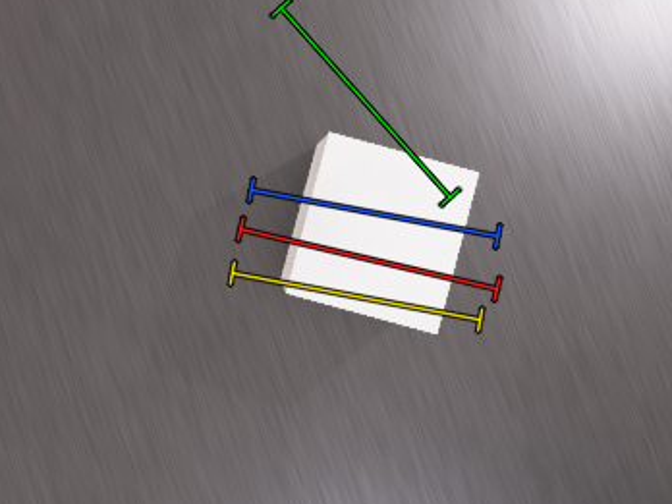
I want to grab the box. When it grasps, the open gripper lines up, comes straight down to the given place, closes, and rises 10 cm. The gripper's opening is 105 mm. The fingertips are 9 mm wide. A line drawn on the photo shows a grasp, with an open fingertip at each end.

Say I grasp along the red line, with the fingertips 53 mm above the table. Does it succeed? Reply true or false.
true
